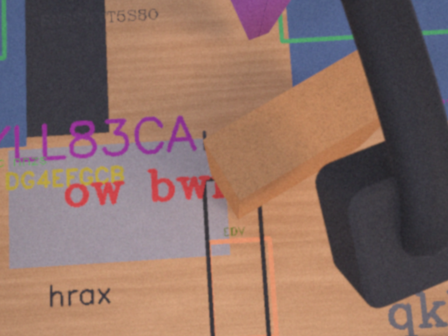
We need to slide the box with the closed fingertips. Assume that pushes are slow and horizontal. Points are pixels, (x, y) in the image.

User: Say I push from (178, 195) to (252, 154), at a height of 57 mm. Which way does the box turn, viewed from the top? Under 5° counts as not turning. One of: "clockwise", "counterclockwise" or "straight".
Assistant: straight

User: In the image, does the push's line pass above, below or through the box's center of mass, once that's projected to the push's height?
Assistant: Through it

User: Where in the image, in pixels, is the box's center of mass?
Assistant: (293, 143)

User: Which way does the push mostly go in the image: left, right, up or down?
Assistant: right
